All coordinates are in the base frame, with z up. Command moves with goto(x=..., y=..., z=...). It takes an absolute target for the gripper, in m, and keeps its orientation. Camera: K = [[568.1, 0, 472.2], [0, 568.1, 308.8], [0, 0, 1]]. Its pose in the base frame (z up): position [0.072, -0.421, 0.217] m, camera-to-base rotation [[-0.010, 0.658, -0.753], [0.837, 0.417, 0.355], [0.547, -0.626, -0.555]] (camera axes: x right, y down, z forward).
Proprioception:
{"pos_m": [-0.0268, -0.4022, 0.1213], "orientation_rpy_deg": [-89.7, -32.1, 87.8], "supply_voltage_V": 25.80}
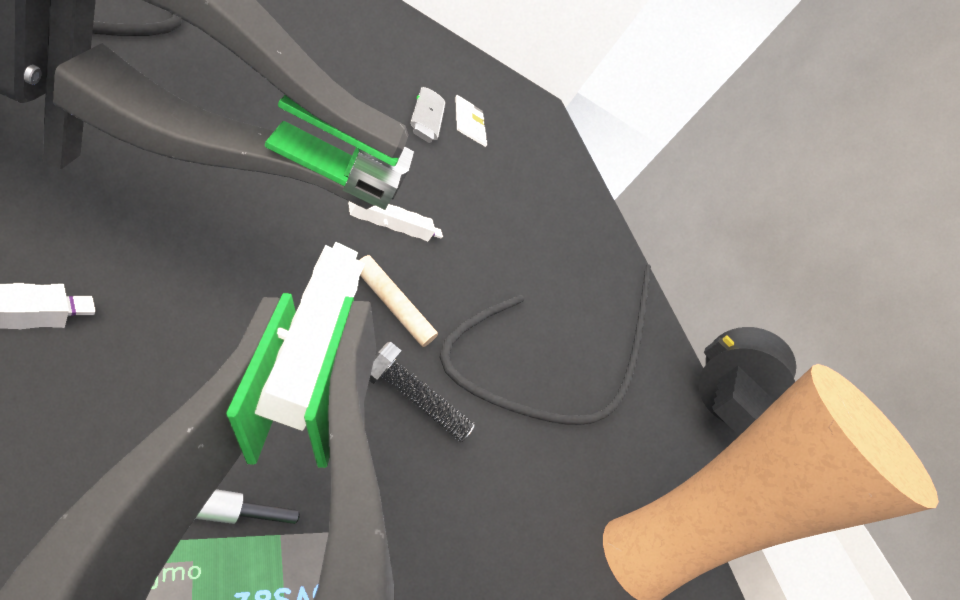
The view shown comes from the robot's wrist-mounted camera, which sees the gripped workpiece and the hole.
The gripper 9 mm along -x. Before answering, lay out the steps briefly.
Now at [-0.0268, -0.4022, 0.1213]
Move by [-0.0090, 0.0000, 0.0000]
x: -0.0268 - 0.0090 = -0.0358
y: -0.4022 + 0.0000 = -0.4022
z: 0.1213 + 0.0000 = 0.1213
Answer: goto(x=-0.0358, y=-0.4022, z=0.1213)
